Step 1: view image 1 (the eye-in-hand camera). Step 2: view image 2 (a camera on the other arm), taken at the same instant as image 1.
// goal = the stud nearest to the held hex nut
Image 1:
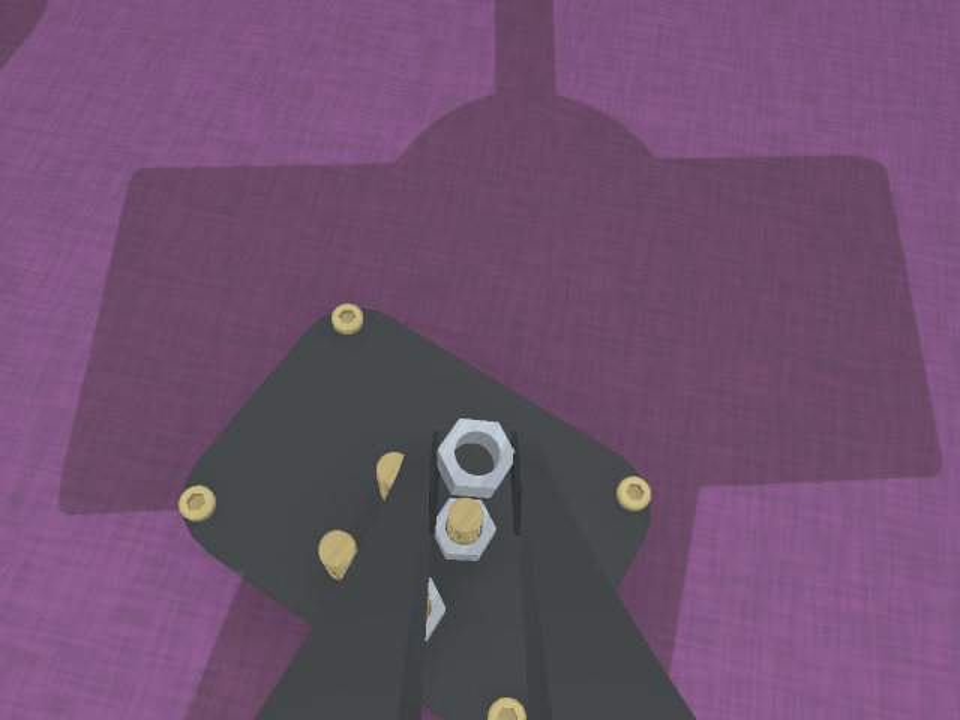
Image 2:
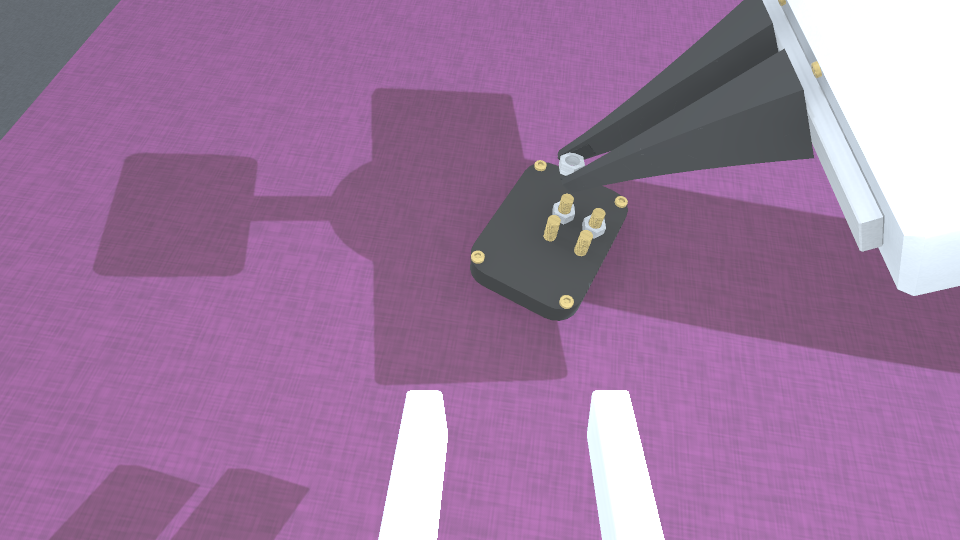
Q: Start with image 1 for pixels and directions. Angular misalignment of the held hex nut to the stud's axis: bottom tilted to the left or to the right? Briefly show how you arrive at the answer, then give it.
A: Bottom at [471, 464]
10 mm back along its center line: [483, 441]
If it were straight, that would be at [475, 440]
The difference has a component of 8.3 px to the right
At about 7.57 px/mm, that's 8.3 / 7.57 = 1.1 mm
Its top leans asin(1.1 / 10) = 6° that way, so its bottom points to the left
=> Left
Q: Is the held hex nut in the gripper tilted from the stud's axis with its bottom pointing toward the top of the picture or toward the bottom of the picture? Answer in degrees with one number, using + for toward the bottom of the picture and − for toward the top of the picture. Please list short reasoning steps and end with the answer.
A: Bottom at [471, 464]
10 mm back along its center line: [483, 441]
If it were straight, that would be at [475, 440]
The difference has a component of 0.3 px toward the bottom of the picture
At about 7.19 px/mm, that's 0.3 / 7.19 = 0.0 mm
Its top leans asin(0.0 / 10) = 0° that way
=> 0
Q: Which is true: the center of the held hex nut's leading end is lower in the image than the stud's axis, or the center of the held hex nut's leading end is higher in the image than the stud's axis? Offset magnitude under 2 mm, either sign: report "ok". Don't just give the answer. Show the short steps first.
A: Bottom at [471, 464], stud at [465, 514]
Gap along the axis ≈ 19.1 mm
Pushed straight on, it lands at [466, 499]
Its miss has a component of 15.3 px toward the top of the picture
Scale that way ≈ 6.01 px/mm
Offset = 15.3 / 6.01 = 2.5 mm
=> Higher
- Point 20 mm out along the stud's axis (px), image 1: [471, 479]
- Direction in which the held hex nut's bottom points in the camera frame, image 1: [-0.16, 0.42, 0.90]
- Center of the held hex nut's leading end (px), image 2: [570, 169]
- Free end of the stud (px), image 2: [567, 198]
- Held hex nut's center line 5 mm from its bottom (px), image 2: [572, 160]
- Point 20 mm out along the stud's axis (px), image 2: [576, 168]
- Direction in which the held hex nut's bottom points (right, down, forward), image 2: [-0.05, 0.59, 0.81]
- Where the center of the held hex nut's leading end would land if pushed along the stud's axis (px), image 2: [562, 198]
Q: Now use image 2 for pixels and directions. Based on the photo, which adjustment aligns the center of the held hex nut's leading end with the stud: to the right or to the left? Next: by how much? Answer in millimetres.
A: Right, 2.4 mm
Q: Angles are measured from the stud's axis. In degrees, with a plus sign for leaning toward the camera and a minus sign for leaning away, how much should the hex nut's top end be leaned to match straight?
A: +6°
